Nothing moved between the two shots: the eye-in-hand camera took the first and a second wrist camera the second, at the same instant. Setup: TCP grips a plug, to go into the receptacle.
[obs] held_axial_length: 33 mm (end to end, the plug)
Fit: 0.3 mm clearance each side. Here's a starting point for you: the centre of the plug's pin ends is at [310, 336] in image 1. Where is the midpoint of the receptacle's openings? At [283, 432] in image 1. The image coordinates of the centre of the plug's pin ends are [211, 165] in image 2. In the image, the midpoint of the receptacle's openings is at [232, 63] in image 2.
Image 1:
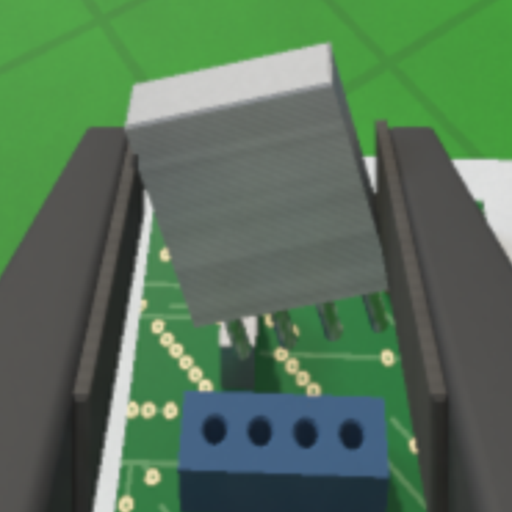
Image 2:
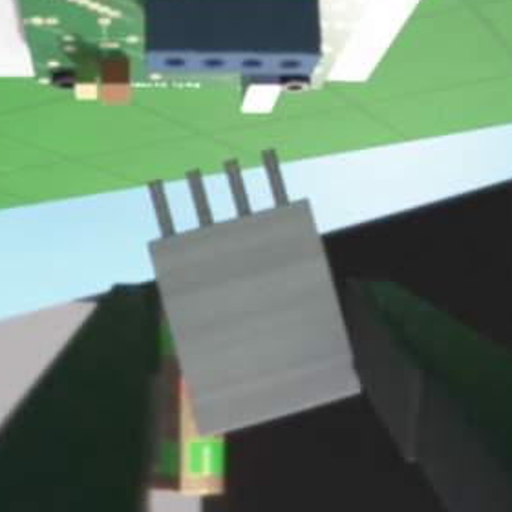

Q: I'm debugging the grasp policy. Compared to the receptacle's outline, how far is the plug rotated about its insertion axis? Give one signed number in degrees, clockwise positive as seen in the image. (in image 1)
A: -2°
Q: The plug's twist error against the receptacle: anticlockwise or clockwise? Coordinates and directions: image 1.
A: The twist error is anticlockwise.
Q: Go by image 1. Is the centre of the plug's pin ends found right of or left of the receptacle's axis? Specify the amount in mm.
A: Right, 3 mm
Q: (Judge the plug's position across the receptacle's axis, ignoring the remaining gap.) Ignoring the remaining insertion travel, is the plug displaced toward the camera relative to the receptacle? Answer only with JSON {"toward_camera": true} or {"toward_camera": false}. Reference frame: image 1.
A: {"toward_camera": false}
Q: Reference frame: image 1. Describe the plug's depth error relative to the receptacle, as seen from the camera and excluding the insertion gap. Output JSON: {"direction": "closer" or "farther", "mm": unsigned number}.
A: {"direction": "farther", "mm": 2}
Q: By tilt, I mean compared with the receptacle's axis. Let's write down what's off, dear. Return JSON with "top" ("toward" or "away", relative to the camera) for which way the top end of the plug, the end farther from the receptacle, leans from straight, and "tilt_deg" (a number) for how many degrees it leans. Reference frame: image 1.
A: {"top": "away", "tilt_deg": 9}
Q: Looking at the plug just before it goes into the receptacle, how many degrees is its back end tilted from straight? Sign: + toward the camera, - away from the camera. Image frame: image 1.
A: -9°
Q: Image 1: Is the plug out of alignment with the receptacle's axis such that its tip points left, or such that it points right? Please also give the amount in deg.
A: Right, 16 degrees
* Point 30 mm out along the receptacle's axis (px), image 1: [286, 255]
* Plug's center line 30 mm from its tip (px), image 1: [237, 109]
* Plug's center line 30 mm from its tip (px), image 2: [272, 388]
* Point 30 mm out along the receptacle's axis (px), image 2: [237, 292]
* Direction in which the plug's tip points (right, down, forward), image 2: [-0.26, -0.96, 0.11]
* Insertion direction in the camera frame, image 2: [0.00, -0.96, 0.28]
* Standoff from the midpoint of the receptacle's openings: 13 mm
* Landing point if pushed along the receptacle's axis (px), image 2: [209, 69]
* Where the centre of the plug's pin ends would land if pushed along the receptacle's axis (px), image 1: [308, 409]
